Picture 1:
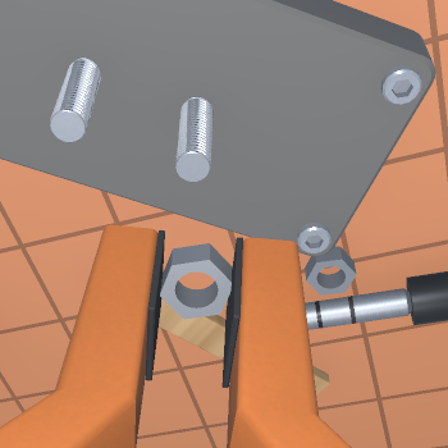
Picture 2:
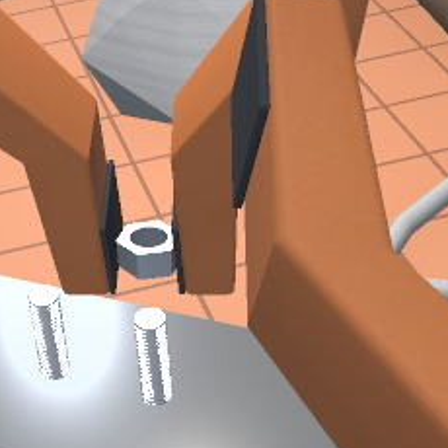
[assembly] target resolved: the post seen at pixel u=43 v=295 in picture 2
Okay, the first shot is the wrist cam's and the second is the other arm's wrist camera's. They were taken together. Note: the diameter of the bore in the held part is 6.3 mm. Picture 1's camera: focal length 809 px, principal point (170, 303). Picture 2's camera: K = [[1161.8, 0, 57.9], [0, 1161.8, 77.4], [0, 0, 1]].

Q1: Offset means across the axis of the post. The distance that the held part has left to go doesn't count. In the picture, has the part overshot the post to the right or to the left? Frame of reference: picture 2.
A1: It has overshot to the right.

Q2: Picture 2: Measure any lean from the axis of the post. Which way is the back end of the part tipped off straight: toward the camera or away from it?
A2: The back end is tipped away from the camera.

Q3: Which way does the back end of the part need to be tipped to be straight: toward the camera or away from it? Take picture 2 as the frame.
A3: The back end needs to be tipped toward the camera.

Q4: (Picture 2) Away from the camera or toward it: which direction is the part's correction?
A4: Away from the camera.
